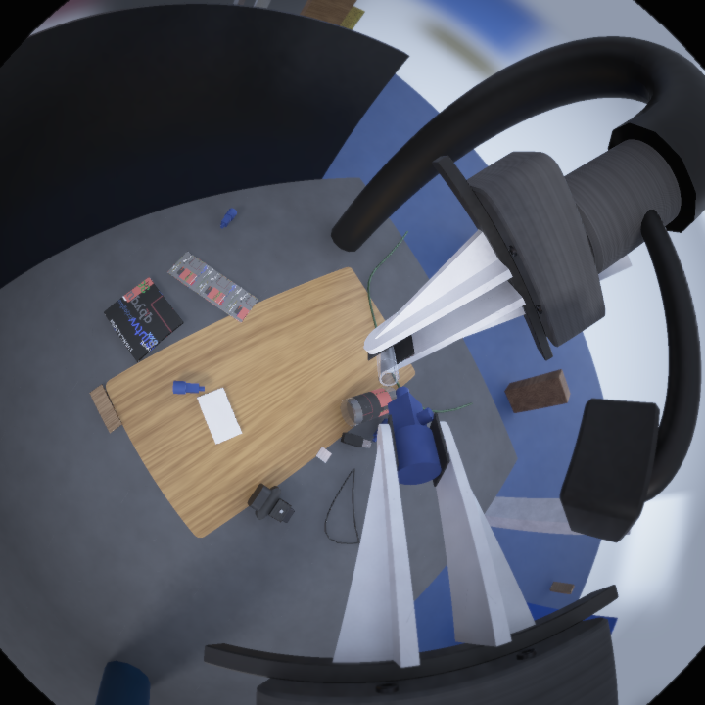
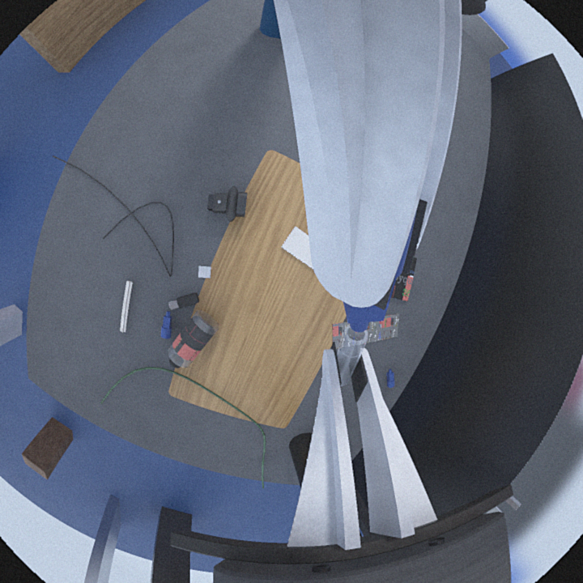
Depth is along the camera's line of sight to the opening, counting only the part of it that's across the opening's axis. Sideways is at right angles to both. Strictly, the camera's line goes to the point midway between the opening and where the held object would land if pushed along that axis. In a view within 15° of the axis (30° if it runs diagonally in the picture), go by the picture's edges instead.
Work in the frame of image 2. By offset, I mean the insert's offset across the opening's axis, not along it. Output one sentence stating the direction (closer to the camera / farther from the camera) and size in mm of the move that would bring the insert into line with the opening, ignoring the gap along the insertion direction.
Move it 5.2 mm farther from the camera.
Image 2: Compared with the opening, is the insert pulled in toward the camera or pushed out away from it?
Pulled in
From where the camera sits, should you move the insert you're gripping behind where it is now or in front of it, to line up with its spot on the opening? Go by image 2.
Behind
